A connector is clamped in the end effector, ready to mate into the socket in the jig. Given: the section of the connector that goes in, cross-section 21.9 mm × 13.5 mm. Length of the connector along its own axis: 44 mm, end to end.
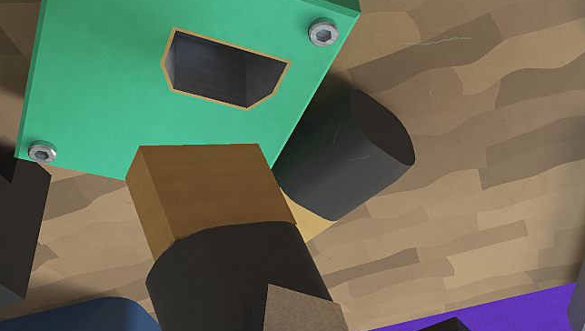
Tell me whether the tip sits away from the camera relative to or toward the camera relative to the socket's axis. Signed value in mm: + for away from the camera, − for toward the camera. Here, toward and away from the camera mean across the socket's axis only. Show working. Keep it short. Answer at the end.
Tip at x=187, y=169, socket at x=221, y=73
Gap along the axis ≈ 26.8 mm
Pushed straight in, it lands at x=192, y=66
Its miss has a component of 5.3 px toward the camera
Scale that way ≈ 3.95 px/mm
Offset = 5.3 / 3.95 = 1.3 mm
Final answer: -1.3

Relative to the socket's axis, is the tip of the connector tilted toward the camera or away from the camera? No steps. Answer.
Toward

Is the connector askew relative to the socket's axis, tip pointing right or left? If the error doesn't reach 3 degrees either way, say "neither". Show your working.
Tip at x=187, y=169
20 mm back along its center line: x=228, y=268
If it were straight, that would be at x=183, y=267
The difference has a component of 45.7 px right
At about 6.54 px/mm, that's 45.7 / 6.54 = 7.0 mm
Its tail end leans asin(7.0 / 20) = 20° that way, so its tip points left
Final answer: Left

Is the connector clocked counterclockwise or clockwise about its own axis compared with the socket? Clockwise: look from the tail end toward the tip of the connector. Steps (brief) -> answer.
Across its tip, its midline runs from x=126, y=171 to x=242, y=166
Matched to the socket, that would run from x=125, y=174 to x=243, y=164
So it's rolled about 3° clockwise
Final answer: Clockwise
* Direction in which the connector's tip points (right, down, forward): [-0.40, -0.79, 0.46]
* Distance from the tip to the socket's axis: 5.9 mm
